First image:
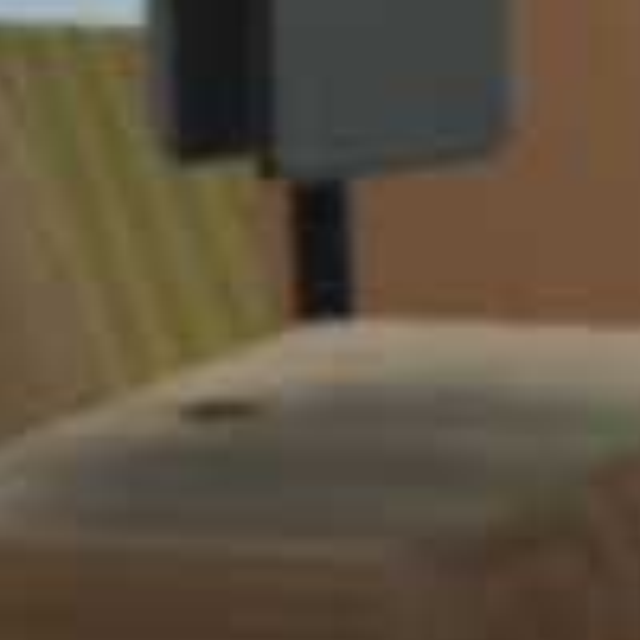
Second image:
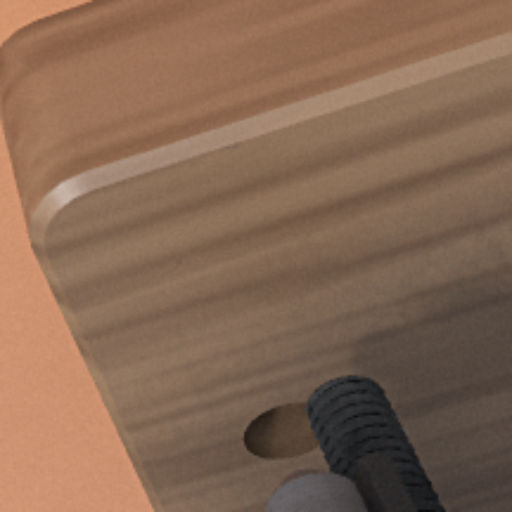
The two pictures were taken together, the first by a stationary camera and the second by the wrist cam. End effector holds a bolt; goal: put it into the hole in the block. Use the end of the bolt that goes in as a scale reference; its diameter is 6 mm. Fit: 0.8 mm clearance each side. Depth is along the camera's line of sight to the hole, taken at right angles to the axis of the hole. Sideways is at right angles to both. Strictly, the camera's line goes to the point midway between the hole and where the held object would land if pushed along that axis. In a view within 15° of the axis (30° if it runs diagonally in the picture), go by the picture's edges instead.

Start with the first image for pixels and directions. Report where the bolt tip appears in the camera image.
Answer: (324, 319)

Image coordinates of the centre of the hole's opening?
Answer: (220, 409)

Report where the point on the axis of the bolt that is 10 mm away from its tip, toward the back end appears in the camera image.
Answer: (319, 209)

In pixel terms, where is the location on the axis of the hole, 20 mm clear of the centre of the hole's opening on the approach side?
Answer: (200, 187)

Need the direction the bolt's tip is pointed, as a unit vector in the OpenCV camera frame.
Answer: [0.03, 1.00, 0.09]

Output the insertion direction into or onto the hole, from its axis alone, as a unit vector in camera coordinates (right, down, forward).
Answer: [0.06, 0.99, 0.14]

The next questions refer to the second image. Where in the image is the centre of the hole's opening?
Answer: (288, 431)

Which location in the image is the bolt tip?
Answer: (343, 400)

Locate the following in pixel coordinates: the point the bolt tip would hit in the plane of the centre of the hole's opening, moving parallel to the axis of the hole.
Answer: (315, 337)

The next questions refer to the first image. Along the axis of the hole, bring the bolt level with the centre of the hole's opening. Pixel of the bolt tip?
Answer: (330, 382)

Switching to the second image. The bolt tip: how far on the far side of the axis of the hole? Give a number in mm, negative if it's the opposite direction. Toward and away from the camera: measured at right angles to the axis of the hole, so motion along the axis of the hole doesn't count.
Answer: -11

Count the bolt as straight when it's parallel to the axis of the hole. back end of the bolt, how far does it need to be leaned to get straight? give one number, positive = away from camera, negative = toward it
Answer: +3°

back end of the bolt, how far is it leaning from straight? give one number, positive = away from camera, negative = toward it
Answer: -3°

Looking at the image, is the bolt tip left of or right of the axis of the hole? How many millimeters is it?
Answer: 5 mm right

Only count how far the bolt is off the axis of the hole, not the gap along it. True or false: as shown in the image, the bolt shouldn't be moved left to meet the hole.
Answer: False

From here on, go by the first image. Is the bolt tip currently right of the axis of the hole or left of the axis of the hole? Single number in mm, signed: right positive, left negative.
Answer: 10

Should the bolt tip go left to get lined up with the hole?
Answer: yes
